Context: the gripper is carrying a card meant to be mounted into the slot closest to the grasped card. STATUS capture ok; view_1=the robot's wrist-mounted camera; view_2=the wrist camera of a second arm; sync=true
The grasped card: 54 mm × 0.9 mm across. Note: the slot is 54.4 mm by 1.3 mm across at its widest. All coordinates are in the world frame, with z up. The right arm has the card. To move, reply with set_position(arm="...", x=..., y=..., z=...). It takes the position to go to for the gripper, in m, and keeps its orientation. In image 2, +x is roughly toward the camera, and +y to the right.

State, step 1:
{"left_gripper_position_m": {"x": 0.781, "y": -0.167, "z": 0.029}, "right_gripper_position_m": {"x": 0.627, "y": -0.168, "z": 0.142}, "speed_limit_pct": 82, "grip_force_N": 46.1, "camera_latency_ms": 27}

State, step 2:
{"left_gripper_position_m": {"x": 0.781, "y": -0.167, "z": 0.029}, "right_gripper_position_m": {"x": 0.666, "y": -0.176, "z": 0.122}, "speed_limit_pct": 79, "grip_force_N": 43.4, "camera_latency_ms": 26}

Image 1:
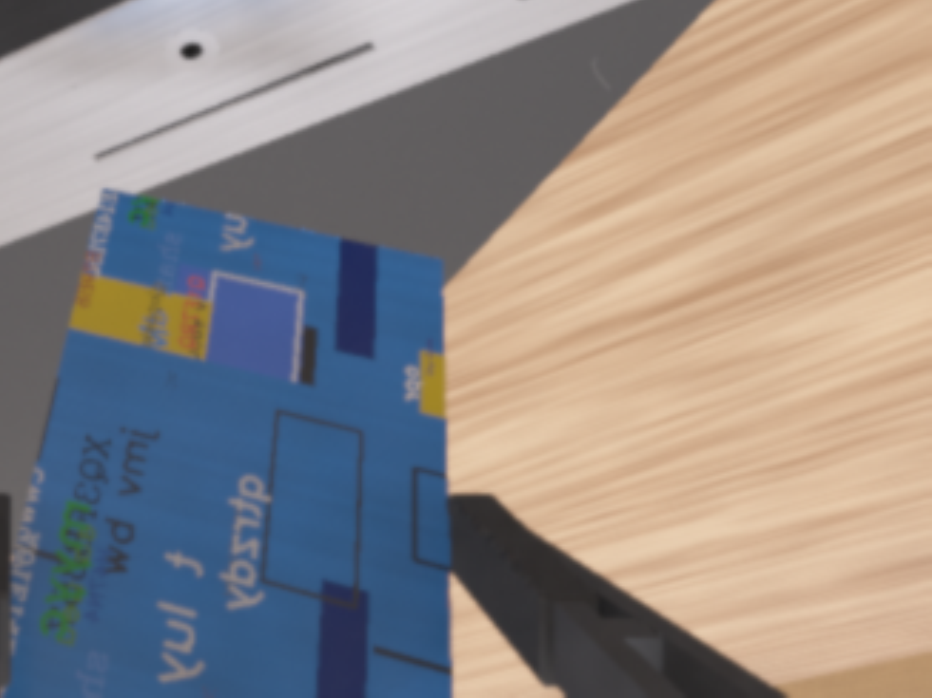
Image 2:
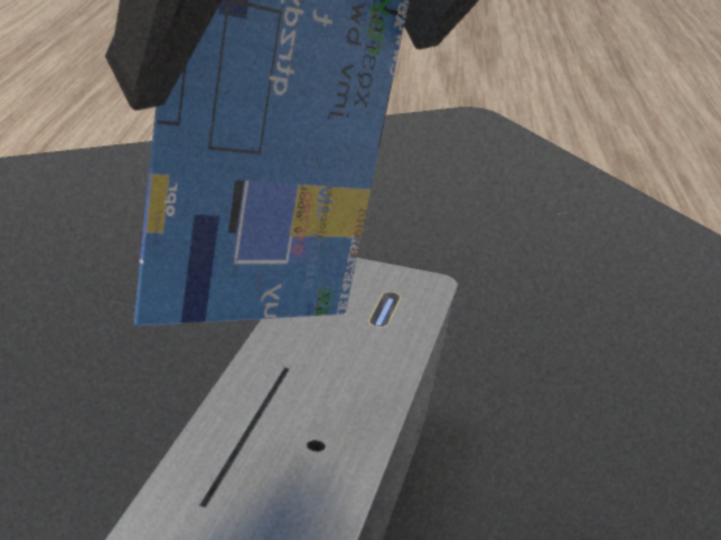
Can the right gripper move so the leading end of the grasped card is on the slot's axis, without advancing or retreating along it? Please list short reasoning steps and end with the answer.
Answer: Now at {"x": 0.666, "y": -0.176, "z": 0.122}
Move by {"x": -0.001, "y": 0.002, "z": 0.000}
x: 0.666 - 0.001 = 0.665
y: -0.176 + 0.002 = -0.174
z: 0.122 + 0.000 = 0.122
So: set_position(arm="right", x=0.665, y=-0.174, z=0.122)
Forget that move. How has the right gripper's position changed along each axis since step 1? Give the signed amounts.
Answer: {"x": 0.039, "y": -0.008, "z": -0.020}
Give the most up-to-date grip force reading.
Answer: 43.4 N
